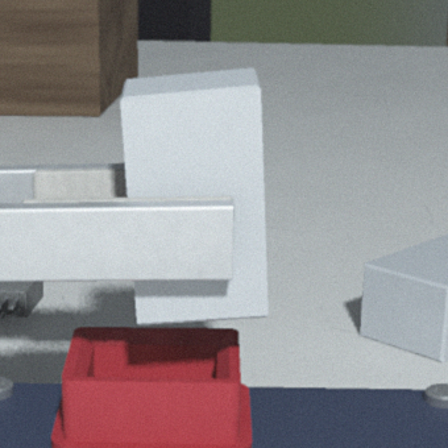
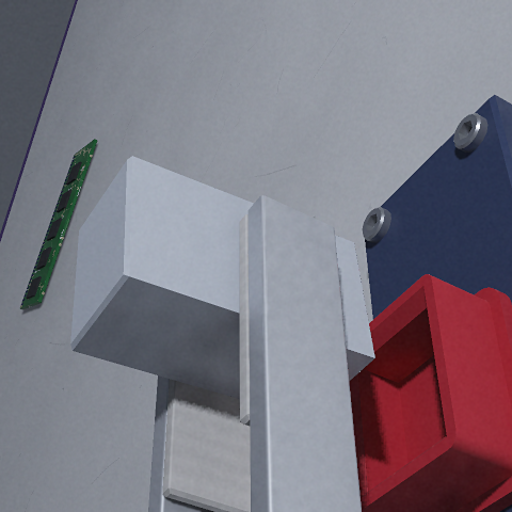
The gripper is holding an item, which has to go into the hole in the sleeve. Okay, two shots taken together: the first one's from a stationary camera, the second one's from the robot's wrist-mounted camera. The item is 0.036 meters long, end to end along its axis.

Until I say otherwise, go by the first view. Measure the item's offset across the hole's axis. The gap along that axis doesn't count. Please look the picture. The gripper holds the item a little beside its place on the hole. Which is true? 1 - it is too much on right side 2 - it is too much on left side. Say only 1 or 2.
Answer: 1

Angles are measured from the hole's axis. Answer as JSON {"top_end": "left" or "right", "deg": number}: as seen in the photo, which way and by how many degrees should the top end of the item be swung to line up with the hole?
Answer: {"top_end": "right", "deg": 4}
